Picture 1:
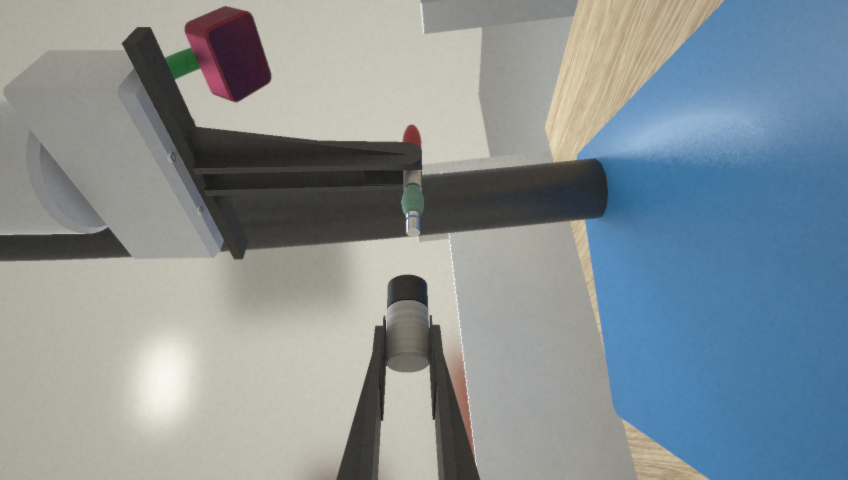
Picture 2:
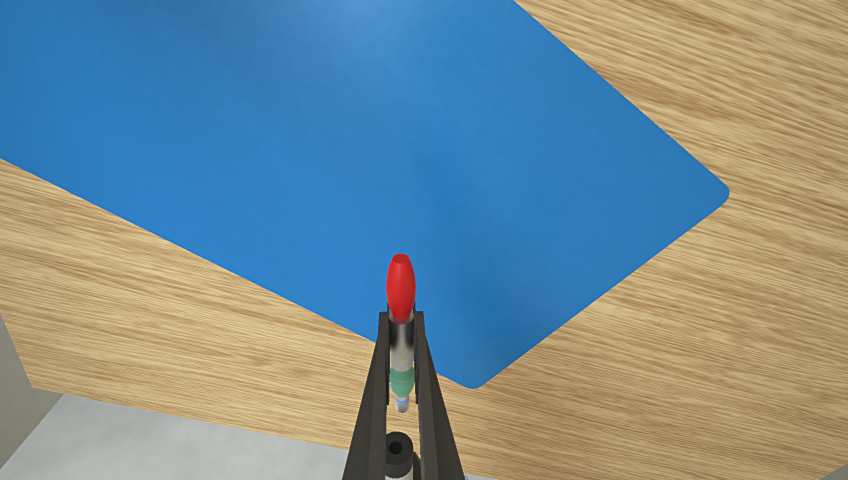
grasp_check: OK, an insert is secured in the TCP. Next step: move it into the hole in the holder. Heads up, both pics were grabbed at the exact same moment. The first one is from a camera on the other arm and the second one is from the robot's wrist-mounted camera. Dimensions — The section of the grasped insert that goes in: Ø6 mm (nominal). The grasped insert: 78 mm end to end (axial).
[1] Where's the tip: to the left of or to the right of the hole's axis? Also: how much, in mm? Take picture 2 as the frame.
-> 3 mm right

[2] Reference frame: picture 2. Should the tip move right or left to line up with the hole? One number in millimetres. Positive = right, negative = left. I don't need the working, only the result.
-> -3

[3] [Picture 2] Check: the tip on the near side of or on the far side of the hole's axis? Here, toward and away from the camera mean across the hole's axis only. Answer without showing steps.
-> far side

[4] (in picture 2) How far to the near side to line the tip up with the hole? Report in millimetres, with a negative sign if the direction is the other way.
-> 3
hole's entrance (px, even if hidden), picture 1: (407, 286)
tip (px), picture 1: (413, 232)
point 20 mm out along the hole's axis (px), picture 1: (407, 248)
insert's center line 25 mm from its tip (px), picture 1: (412, 193)
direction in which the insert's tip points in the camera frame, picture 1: [0.03, 0.75, -0.66]
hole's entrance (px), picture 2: (395, 447)
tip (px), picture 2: (402, 406)
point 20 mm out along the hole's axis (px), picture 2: (394, 421)
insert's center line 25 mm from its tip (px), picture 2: (402, 367)
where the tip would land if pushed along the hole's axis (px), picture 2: (402, 441)
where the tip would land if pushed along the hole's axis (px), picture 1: (414, 281)

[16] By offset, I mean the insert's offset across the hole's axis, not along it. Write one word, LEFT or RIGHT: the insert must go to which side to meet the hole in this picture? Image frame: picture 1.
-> LEFT
